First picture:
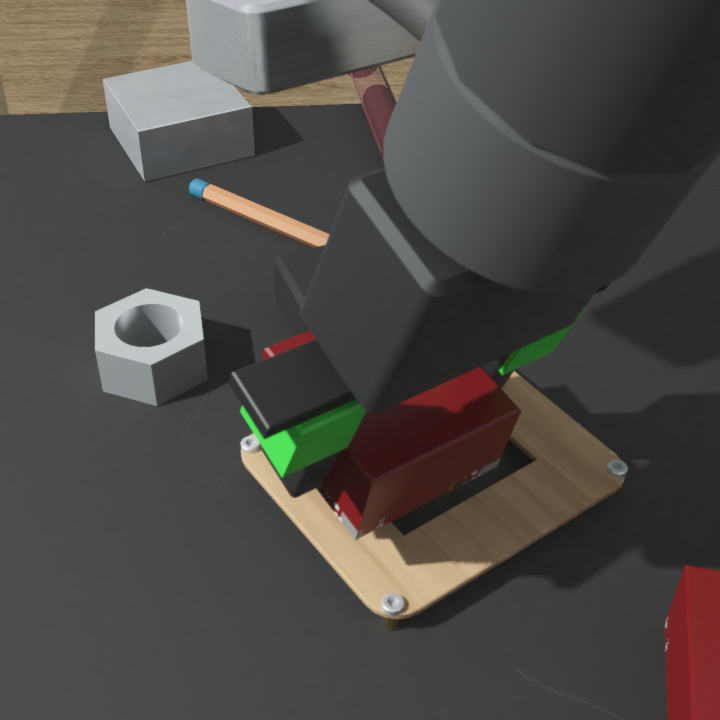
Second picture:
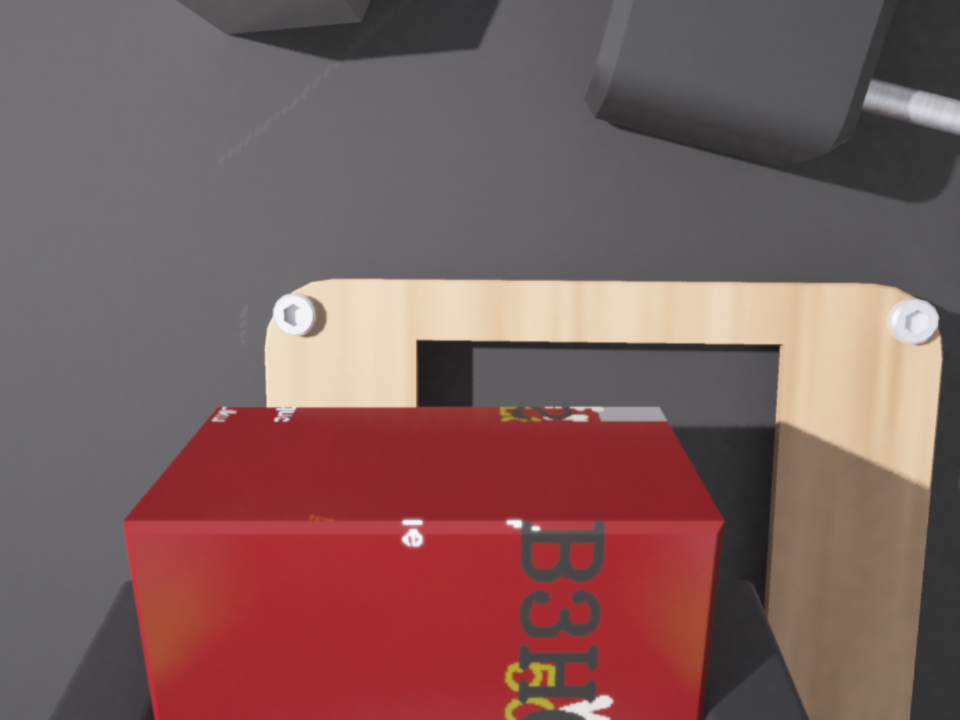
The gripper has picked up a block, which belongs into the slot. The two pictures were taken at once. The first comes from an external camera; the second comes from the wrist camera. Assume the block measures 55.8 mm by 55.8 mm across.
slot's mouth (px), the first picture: (419, 444)
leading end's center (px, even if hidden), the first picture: (375, 439)
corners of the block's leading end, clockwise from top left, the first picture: (258, 410), (393, 353), (492, 467), (355, 538)
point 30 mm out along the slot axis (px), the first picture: (423, 379)
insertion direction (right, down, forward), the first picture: [-0.01, 0.75, 0.66]
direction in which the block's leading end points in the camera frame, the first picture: [-0.17, 0.66, 0.73]
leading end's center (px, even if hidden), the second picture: (442, 591)
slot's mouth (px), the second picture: (593, 517)
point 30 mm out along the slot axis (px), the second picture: (612, 601)
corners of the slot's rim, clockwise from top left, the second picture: (415, 339), (784, 344), (763, 689), (417, 676)
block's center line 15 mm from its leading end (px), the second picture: (436, 665)
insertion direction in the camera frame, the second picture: [0.06, -0.15, 0.99]
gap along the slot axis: 19.4 mm
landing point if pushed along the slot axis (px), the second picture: (454, 539)
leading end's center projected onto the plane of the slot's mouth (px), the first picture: (374, 480)

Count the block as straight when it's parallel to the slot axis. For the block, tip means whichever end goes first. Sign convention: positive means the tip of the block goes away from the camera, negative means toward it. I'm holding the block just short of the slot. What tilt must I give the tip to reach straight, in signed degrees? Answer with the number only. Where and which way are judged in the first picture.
-6

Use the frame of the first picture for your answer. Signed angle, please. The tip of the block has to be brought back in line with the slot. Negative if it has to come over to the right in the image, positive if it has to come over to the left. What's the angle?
-9°

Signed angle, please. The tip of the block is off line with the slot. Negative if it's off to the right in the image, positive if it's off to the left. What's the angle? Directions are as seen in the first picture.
9°

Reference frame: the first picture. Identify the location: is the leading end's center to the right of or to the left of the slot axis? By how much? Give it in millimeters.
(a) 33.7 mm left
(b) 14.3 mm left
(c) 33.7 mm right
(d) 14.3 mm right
b

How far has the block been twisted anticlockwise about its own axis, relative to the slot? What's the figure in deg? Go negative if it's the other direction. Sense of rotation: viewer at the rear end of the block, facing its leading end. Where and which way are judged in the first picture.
0

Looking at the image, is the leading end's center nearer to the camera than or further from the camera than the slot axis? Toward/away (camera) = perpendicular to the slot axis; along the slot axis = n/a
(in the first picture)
nearer

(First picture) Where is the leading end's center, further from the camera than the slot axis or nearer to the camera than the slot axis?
nearer

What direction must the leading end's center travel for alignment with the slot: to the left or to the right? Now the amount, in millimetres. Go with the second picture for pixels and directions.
22.2 mm right

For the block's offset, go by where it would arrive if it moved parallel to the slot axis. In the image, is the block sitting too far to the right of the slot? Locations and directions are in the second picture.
No

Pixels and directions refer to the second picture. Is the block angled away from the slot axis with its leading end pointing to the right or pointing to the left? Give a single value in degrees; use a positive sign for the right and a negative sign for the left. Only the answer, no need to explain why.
-4
